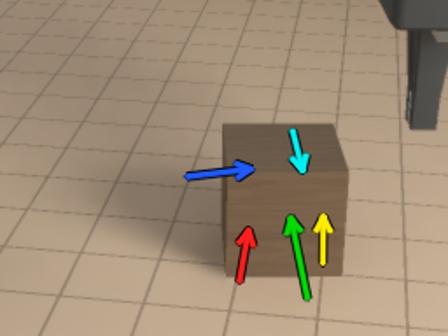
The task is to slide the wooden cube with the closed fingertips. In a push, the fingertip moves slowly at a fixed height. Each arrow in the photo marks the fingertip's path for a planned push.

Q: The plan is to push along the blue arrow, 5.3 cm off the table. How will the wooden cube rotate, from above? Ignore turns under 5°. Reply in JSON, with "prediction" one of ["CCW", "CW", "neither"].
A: {"prediction": "neither"}
